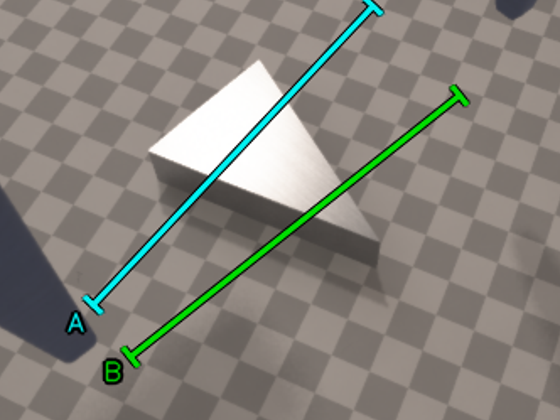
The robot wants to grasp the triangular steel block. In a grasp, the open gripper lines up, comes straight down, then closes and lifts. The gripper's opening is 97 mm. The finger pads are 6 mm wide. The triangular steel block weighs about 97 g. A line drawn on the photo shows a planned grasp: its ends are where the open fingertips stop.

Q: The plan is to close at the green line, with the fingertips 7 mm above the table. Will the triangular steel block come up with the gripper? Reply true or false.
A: true
